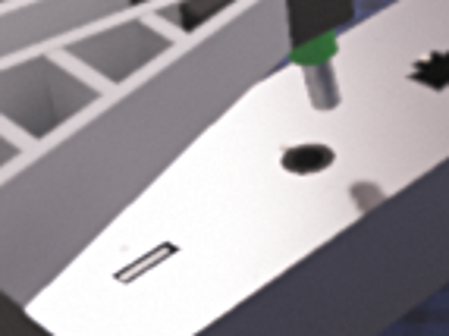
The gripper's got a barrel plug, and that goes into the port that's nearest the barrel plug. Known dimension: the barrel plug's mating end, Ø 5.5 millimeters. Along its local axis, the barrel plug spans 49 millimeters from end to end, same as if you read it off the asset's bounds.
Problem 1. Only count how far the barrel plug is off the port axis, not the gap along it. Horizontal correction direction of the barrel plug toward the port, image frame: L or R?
L
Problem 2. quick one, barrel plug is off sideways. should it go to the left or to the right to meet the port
to the left
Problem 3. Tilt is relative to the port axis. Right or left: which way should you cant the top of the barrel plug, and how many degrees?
Right, 5 degrees
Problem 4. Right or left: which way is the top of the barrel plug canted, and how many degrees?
Left, 5 degrees
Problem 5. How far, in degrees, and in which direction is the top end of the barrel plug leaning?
5° to the left
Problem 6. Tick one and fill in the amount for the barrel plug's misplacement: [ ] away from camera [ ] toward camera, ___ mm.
Away from camera, 2.8 mm
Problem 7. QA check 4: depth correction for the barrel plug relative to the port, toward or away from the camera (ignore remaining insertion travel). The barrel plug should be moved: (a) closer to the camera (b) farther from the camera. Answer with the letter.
a
